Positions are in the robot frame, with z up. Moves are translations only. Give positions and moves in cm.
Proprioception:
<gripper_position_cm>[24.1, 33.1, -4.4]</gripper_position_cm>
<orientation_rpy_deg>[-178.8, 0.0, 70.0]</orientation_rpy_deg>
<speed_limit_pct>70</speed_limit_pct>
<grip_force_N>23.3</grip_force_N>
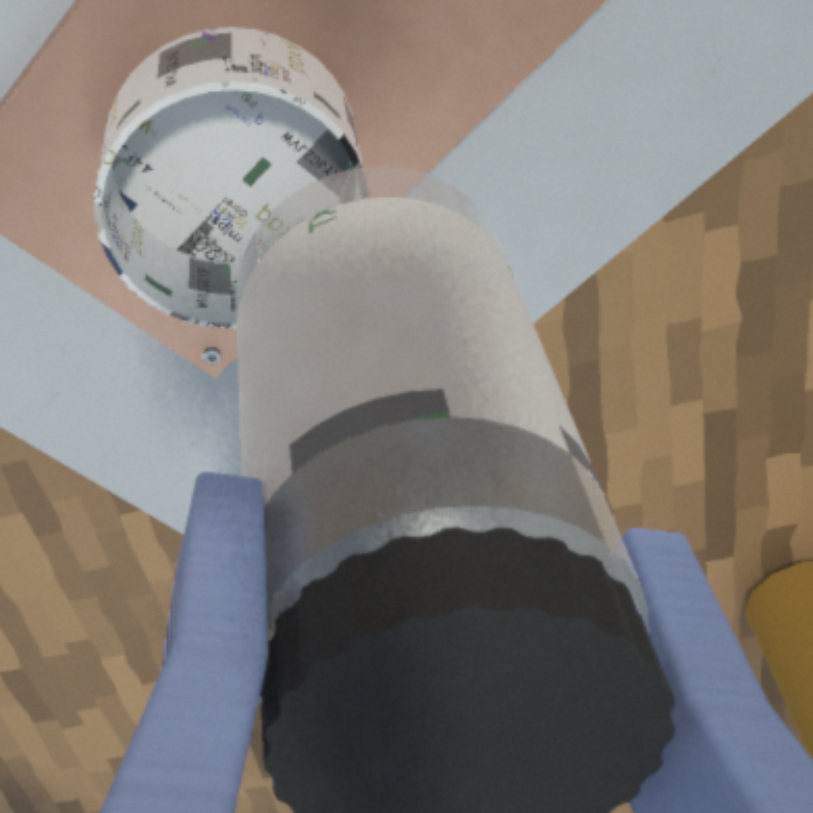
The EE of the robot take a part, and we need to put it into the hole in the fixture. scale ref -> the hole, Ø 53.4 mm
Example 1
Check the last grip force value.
23.3 N
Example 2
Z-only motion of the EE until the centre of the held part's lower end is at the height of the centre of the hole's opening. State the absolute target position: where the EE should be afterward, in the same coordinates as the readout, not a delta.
[24.1, 33.1, -7.6]
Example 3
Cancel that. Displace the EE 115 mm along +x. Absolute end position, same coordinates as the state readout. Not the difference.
[35.6, 33.1, -4.4]
